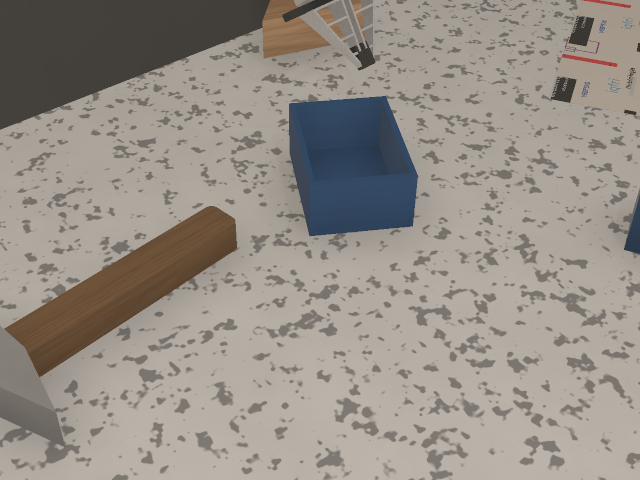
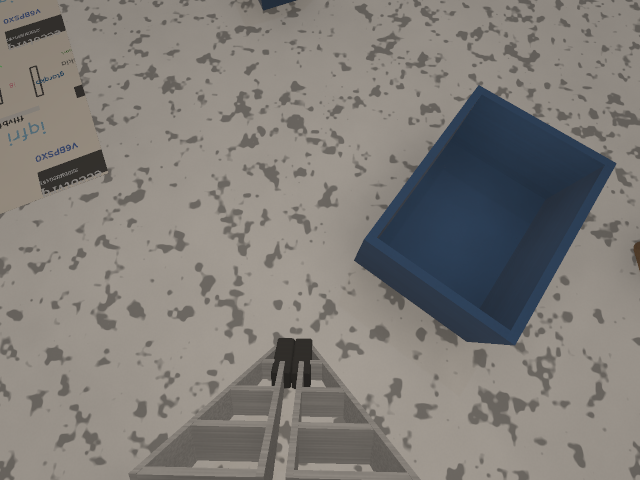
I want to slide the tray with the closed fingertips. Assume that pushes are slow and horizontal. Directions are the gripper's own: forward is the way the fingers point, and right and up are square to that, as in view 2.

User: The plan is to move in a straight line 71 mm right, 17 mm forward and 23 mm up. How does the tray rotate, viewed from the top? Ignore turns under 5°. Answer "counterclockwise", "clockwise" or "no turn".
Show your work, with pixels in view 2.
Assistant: The push goes from [295, 345] to [463, 279].
In view 2, it goes mostly right.
The center of mass is at [468, 219]. Projected to the push's height, it's at [488, 204].
The push's line passes below the center of mass.
Pushing right, below the center of mass, turns it counterclockwise.
Answer: counterclockwise
